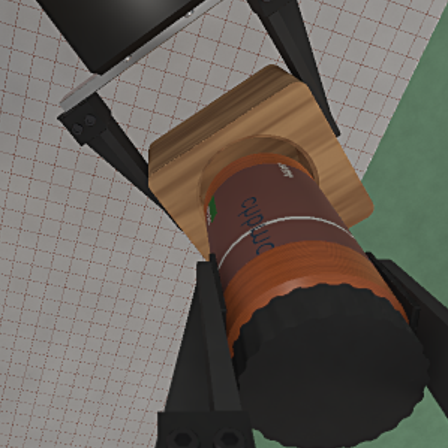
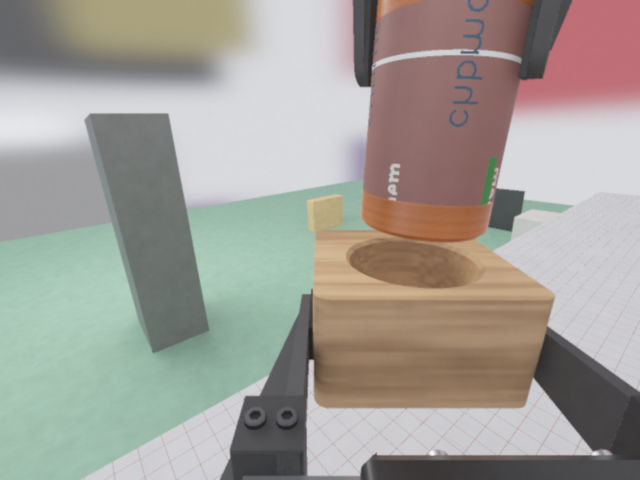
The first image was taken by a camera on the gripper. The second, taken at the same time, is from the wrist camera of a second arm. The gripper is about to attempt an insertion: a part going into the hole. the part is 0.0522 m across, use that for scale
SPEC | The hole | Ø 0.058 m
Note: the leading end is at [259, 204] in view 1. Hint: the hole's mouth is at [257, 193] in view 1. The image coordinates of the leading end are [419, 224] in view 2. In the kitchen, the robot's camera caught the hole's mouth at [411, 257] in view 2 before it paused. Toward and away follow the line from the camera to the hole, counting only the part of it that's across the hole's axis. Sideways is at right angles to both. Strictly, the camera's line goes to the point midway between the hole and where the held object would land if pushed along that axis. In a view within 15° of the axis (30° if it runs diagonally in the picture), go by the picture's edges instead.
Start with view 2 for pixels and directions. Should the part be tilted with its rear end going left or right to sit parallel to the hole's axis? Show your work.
Leading end at [419, 224]
50 mm back along its center line: [438, 100]
If it were straight, that would be at [433, 100]
The difference has a component of 5.0 px right
At about 2.74 px/mm, that's 5.0 / 2.74 = 1.8 mm
Its rear end leans asin(1.8 / 50) = 2° that way, so its leading end points left
Answer: left
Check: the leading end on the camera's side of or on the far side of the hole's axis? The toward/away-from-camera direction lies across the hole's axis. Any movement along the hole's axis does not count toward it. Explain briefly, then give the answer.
View 2: leading end at [419, 224], hole at [411, 257]
View 1: leading end at [259, 204], hole at [257, 193]
Let g be the gap along the axis, d the offset away from view 2's camera, and s the offset to the right in view 2
s ≈ 2.0 mm
In view 2 it looks 14.9 mm out along the axis: 0.93 g + 0.36 d = 14.9
In view 1 it looks 4.8 mm out along the axis: 0.46 g + 0.87 d - 0.18 s = 4.8
Solving: g = 17.3 mm, d = -3.2 mm
Answer: camera's side
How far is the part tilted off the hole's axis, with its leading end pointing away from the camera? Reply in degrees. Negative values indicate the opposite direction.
-1
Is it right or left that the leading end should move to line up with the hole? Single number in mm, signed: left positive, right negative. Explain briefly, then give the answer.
Leading end at [419, 224], hole at [411, 257]
Gap along the axis ≈ 17.3 mm
Pushed straight in, it lands at [415, 260]
Its miss has a component of 4.5 px right
Scale that way ≈ 2.26 px/mm
Offset = 4.5 / 2.26 = 2.0 mm
Answer: 2.0
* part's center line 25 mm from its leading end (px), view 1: [270, 231]
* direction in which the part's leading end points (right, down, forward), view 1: [-0.01, -0.43, 0.90]
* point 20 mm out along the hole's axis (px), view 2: [415, 216]
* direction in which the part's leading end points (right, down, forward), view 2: [-0.04, 0.95, 0.32]
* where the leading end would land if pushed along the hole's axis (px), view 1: [252, 188]
